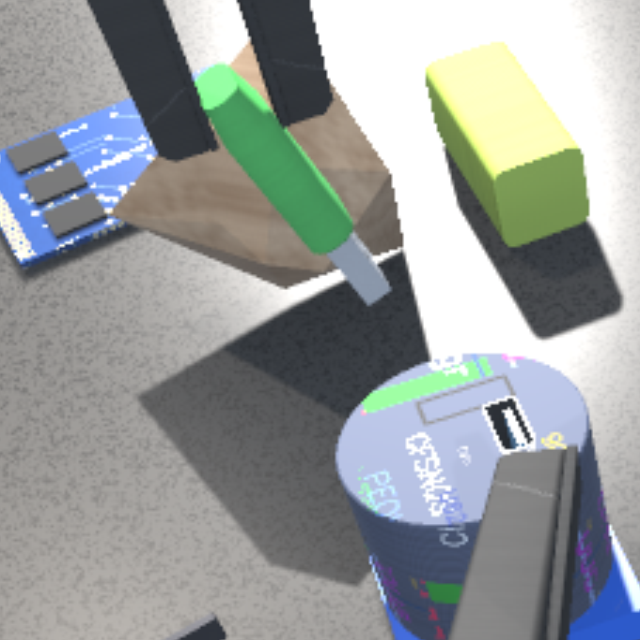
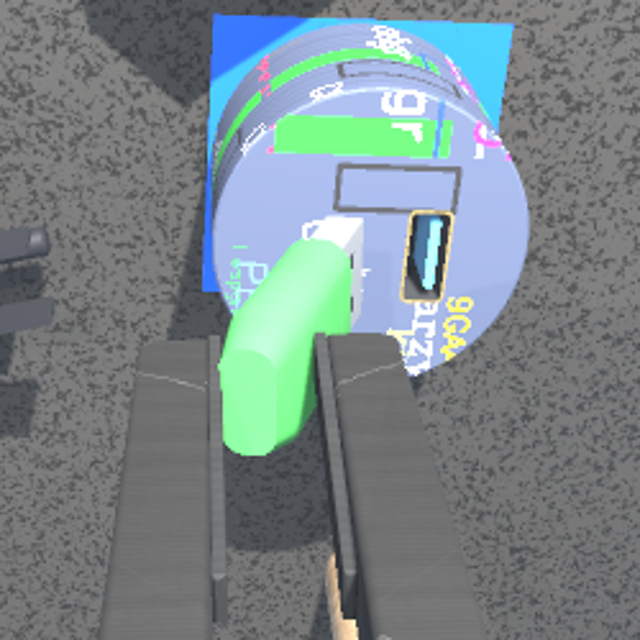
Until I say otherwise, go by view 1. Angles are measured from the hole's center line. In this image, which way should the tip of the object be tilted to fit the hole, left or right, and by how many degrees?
Left, 18.7 degrees

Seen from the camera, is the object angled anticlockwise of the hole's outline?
Yes

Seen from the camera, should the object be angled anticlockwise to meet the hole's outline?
No

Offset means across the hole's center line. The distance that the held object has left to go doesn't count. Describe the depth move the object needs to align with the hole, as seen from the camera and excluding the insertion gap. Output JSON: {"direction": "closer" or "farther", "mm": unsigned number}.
{"direction": "closer", "mm": 9.1}

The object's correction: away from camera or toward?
Toward the camera.

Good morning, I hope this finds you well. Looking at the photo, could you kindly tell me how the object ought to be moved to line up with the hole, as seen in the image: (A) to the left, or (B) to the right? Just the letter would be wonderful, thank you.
B

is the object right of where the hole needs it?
no
